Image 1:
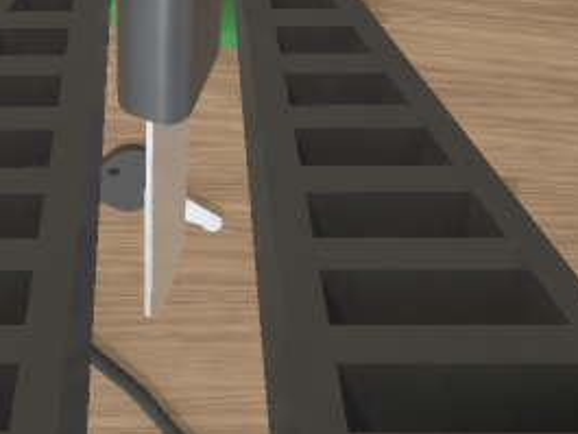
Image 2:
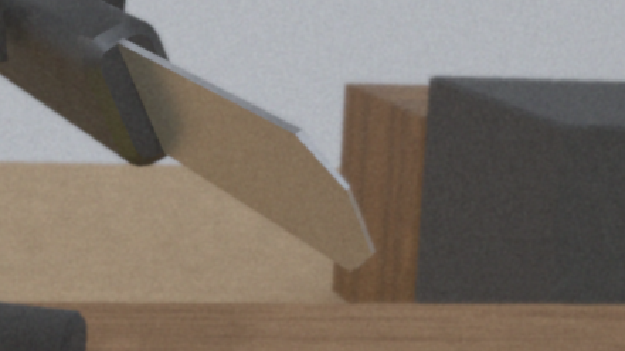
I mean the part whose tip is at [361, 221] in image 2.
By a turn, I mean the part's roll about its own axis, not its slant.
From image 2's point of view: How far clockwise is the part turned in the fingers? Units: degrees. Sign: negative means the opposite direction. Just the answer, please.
-21
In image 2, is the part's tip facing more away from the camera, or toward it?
Toward
